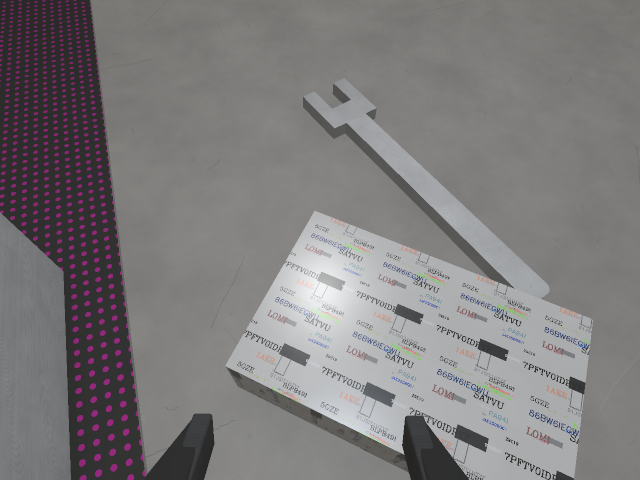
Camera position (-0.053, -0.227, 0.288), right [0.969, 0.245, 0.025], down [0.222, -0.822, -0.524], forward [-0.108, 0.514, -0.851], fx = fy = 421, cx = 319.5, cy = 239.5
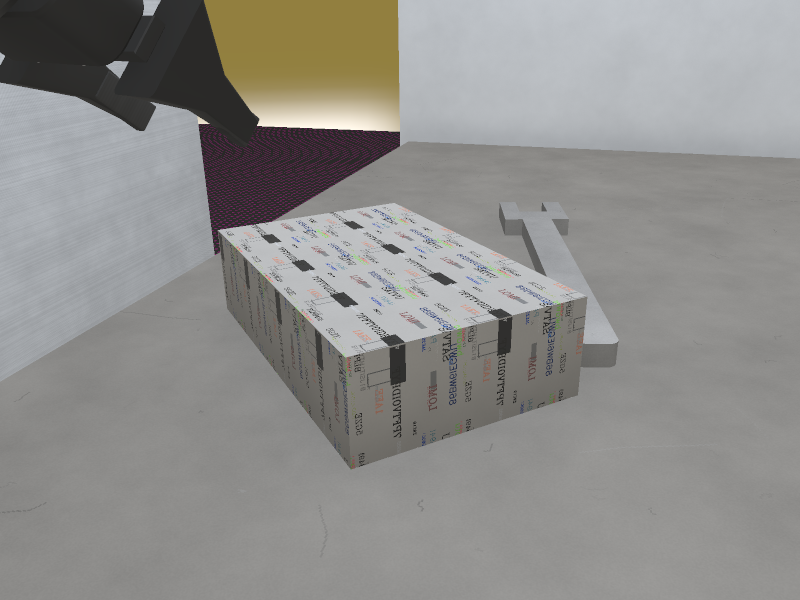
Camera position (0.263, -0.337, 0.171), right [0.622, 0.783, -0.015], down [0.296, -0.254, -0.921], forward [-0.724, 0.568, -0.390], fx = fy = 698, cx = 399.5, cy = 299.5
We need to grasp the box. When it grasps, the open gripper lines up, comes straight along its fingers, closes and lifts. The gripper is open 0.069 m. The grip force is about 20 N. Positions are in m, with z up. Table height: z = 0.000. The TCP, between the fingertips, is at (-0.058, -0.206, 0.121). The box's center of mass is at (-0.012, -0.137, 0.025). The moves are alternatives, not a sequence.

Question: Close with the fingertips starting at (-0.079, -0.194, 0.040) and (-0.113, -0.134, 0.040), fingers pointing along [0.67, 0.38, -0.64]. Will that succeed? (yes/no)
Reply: no

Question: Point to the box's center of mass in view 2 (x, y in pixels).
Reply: (378, 303)

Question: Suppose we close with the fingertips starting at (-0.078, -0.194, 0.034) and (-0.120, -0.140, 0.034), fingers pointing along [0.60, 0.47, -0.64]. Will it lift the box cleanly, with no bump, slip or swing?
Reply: No
